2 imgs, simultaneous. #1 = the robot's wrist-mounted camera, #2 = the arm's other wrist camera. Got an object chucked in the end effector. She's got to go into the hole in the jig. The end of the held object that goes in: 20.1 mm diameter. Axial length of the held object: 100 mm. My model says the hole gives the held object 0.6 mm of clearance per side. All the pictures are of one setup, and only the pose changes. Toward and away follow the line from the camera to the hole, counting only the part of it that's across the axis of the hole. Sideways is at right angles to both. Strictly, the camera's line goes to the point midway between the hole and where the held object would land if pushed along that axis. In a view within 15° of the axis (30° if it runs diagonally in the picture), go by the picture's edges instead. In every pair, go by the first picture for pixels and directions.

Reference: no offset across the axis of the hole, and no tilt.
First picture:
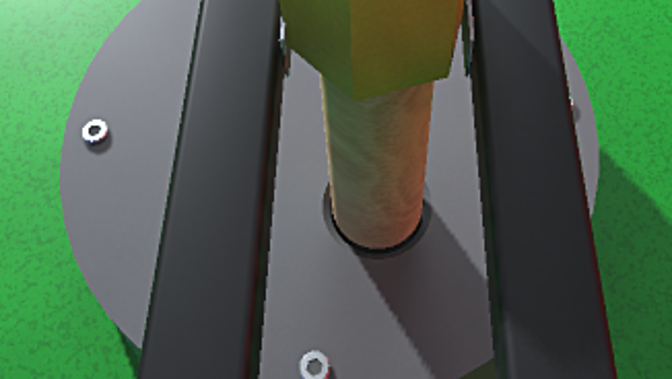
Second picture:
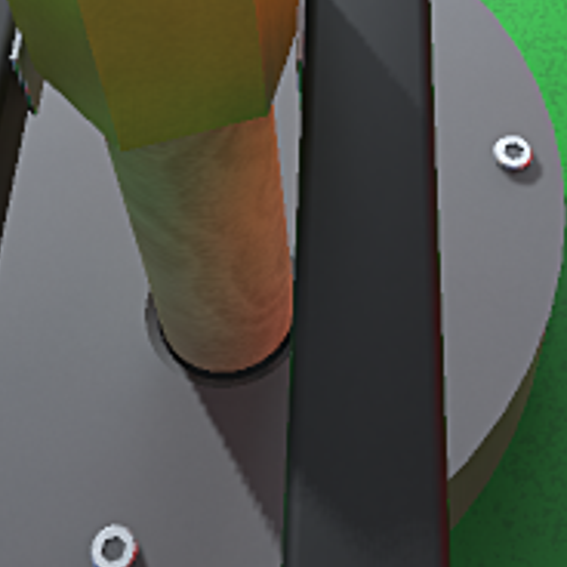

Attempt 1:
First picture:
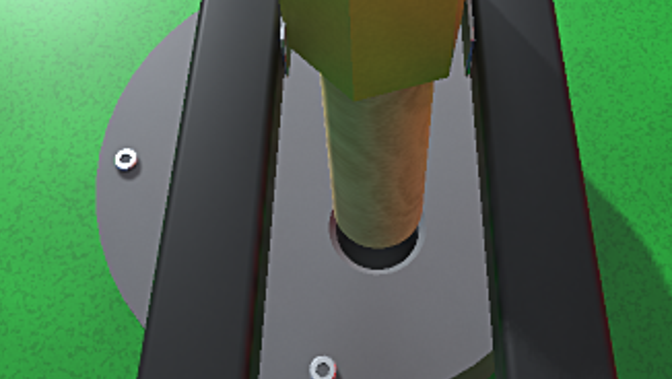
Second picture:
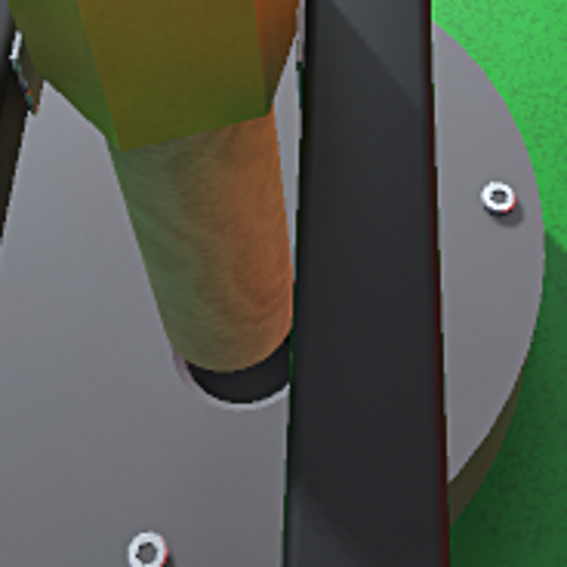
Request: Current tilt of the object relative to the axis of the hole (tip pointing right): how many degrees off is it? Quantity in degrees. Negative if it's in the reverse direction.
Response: 0
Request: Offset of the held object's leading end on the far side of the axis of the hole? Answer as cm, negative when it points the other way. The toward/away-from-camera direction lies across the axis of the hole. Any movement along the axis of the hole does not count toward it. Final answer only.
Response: -0.6
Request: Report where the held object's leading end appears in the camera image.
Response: (378, 204)
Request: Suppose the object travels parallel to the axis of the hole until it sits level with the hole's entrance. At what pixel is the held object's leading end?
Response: (378, 249)
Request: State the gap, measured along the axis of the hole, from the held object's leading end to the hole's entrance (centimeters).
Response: 2.7 cm

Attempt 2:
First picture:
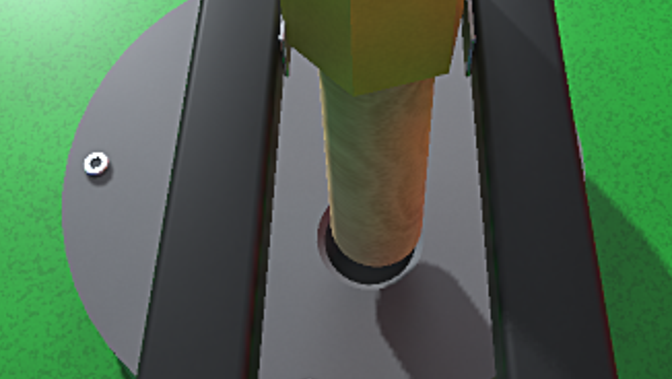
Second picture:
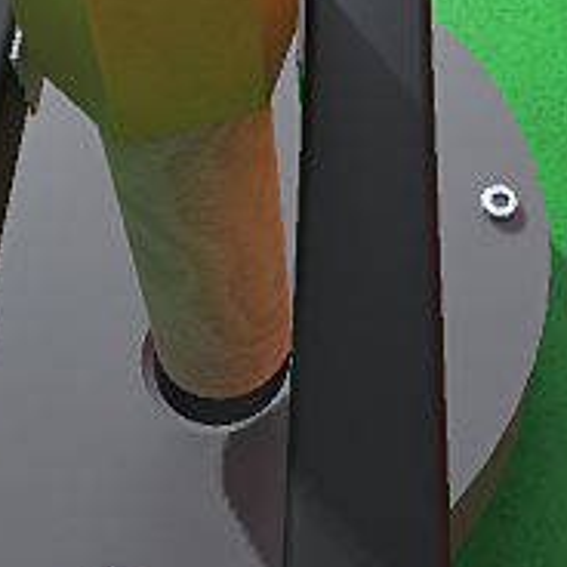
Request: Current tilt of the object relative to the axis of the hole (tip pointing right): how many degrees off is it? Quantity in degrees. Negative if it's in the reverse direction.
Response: 0
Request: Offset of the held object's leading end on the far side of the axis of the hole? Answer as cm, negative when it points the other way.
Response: -0.1
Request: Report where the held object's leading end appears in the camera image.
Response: (376, 221)
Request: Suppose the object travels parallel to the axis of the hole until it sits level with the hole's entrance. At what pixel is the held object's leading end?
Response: (376, 241)
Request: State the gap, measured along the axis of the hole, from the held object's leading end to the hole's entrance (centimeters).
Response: 1.1 cm

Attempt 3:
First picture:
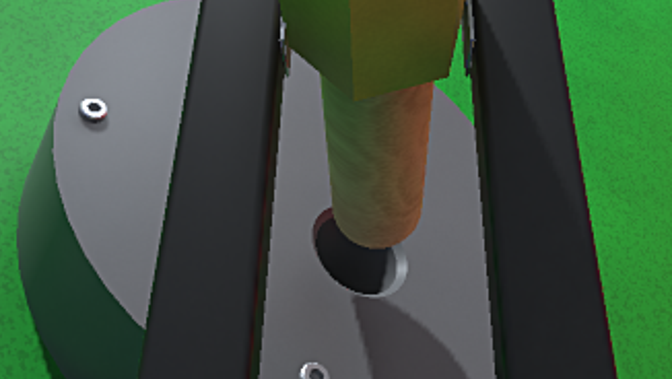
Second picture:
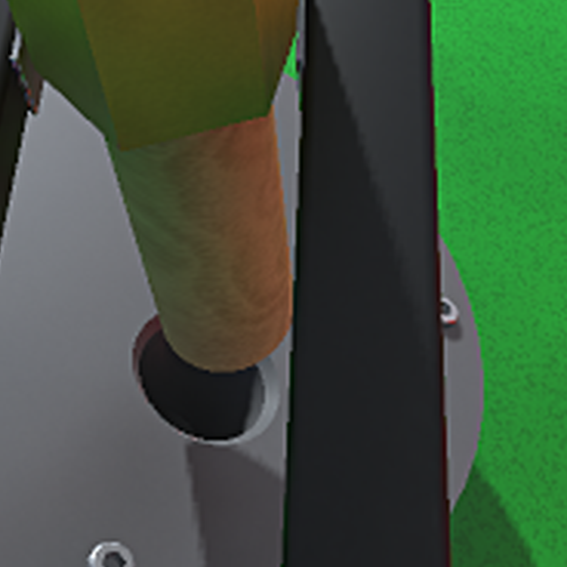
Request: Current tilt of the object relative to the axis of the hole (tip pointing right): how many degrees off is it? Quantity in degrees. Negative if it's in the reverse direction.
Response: 14
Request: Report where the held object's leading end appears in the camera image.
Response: (377, 204)
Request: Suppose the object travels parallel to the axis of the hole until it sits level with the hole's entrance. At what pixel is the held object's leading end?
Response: (348, 243)
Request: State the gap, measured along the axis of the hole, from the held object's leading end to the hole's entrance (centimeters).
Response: 1.5 cm
